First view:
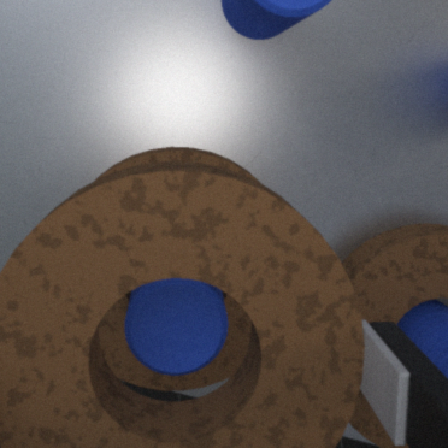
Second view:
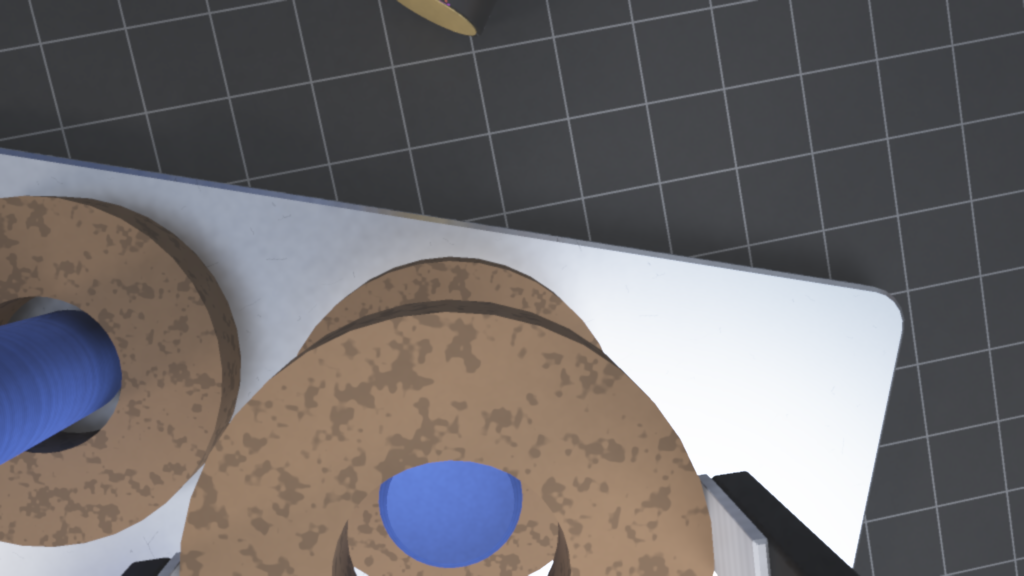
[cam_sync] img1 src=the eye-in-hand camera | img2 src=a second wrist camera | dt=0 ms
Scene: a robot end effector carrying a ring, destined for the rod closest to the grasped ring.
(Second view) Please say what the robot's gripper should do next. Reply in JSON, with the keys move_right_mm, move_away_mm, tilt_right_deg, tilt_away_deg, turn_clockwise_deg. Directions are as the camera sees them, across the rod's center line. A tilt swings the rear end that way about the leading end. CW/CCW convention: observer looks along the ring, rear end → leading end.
{"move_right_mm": -0.5, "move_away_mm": -2.0, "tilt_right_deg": 0, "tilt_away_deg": 0, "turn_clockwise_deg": 0}
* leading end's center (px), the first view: x=175, y=329
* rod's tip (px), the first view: x=176, y=329
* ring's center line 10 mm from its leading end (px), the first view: x=175, y=355
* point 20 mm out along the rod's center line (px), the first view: x=176, y=381
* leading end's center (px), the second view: x=453, y=532
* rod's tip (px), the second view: x=450, y=502
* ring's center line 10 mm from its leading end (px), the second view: x=452, y=567
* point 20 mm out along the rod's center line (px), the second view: x=448, y=570
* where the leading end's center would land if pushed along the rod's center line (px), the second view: x=454, y=516
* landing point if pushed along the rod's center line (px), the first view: x=176, y=318
